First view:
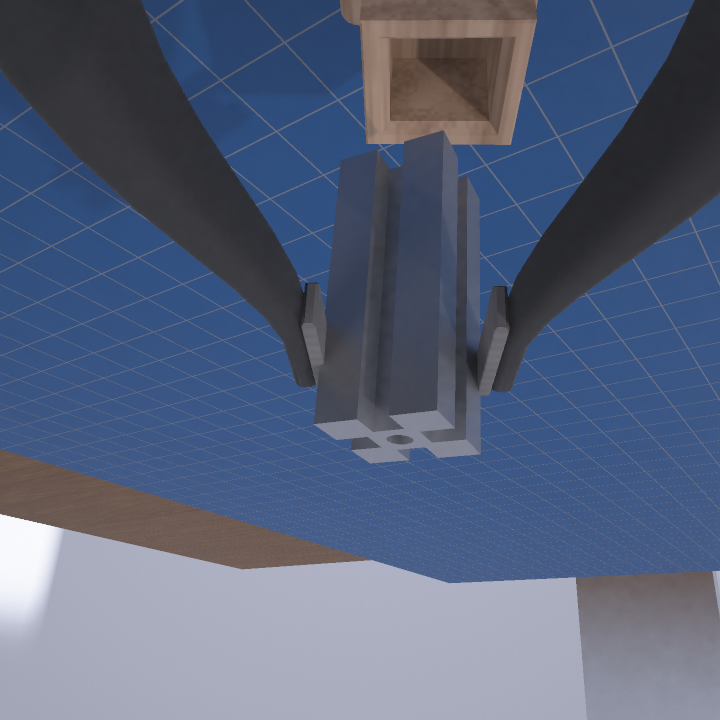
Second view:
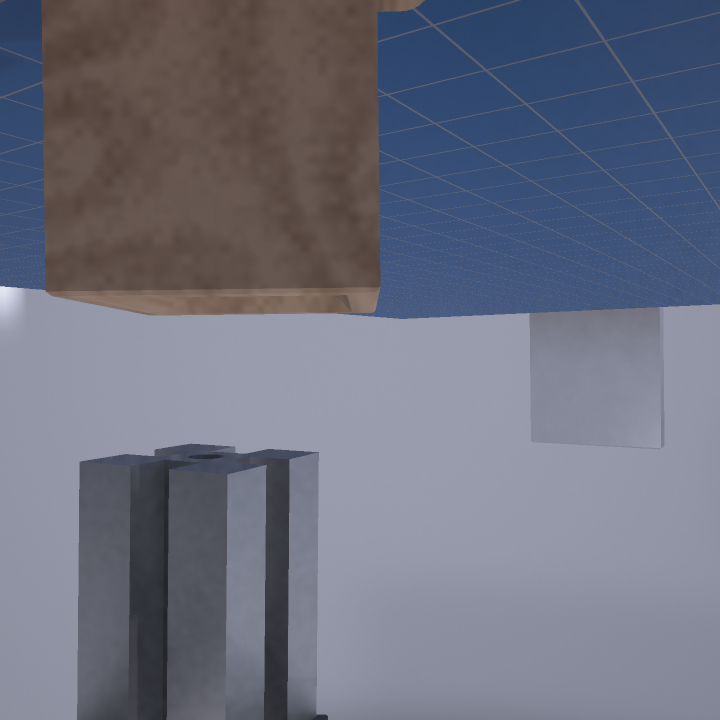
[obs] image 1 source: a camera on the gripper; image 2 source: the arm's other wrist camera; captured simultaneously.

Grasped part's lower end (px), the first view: [412, 180]
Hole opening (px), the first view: [442, 90]
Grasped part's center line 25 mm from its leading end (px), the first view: [406, 294]
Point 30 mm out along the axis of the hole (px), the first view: [442, 217]
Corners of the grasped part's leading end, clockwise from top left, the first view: [340, 160], [443, 130], [479, 199], [385, 222]
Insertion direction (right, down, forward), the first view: [0.05, -0.90, 0.42]
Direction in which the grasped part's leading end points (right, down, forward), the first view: [0.07, -0.90, 0.43]
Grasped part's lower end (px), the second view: [206, 456]
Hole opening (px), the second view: [241, 306]
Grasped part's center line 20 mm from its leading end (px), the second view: [204, 623]
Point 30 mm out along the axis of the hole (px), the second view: [245, 572]
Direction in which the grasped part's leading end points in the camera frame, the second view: [0.01, -1.00, 0.00]
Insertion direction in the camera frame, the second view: [-0.01, -1.00, 0.00]
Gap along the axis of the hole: 0.018 m
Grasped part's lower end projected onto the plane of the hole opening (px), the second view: [204, 309]
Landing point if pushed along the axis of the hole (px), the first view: [413, 110]
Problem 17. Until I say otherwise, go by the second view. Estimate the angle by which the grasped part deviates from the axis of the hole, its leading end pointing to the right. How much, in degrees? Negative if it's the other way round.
1
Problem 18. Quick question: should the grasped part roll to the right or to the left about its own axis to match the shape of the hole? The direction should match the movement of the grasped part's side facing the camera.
Right
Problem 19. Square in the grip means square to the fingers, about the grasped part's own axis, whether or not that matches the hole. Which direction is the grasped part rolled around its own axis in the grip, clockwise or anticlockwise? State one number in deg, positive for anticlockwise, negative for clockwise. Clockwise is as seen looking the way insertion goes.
24
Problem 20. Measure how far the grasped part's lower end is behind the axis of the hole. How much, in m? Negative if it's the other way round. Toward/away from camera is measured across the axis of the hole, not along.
0.006
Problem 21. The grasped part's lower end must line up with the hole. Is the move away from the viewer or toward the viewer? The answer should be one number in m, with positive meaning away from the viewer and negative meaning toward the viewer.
-0.006
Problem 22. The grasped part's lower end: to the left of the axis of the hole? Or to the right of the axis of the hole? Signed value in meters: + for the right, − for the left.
-0.004
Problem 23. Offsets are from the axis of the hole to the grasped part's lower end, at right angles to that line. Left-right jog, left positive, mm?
-4 mm
